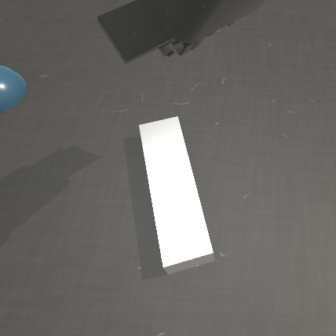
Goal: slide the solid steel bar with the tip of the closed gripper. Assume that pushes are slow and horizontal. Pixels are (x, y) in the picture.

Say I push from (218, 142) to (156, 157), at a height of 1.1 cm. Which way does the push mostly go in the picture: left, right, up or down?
left

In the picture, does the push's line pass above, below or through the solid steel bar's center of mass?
Above it

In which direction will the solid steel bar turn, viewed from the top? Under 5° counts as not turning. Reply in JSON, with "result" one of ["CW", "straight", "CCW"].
{"result": "CCW"}
